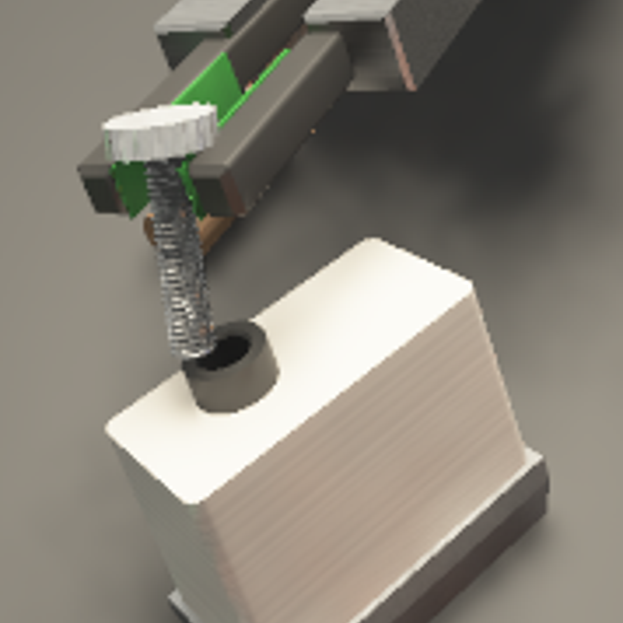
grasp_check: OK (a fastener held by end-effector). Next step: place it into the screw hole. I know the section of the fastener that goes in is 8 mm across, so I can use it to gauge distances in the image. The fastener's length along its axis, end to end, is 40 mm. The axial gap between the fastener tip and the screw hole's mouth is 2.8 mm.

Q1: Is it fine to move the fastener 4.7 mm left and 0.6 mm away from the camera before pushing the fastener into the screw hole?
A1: No. That move goes the wrong way. Swing the fastener's back end 13 degrees left and 13 degrees towards the camera, pivoting on its tip. Move the fastener 4.7 mm right and 0.6 mm away from the camera. Then push it straight in.
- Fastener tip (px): (193, 350)
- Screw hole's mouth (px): (223, 350)
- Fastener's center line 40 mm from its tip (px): (160, 118)
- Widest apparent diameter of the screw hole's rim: 53 px
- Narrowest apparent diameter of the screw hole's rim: 29 px
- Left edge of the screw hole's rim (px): (199, 361)
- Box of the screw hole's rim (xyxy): [198, 332, 248, 367]
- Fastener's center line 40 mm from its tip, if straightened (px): (110, 149)
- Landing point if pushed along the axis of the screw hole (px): (198, 363)
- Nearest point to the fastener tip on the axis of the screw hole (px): (218, 336)
